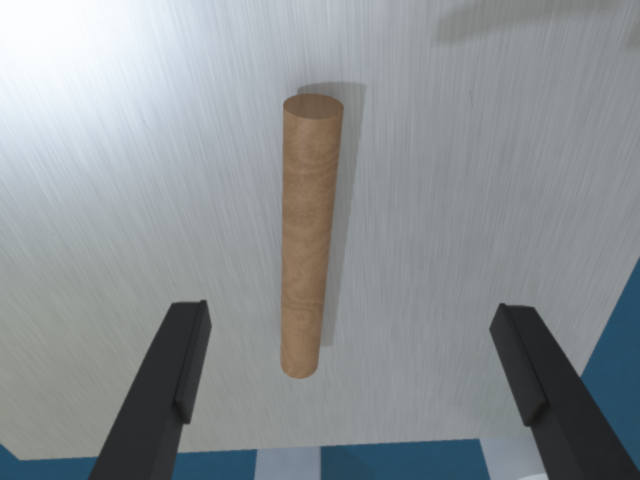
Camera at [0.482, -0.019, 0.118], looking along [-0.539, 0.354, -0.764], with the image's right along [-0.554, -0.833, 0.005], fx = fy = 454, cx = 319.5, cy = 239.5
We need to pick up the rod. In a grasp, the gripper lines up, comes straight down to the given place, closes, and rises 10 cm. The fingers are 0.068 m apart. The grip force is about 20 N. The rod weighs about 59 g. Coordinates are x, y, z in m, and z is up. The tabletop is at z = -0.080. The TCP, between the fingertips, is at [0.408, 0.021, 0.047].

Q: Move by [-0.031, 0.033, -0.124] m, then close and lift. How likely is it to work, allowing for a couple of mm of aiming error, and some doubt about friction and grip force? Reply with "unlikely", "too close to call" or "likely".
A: likely

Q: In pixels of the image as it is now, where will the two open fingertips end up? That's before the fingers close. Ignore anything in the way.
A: [245, 183] and [379, 185]

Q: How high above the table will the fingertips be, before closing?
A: 0.003 m
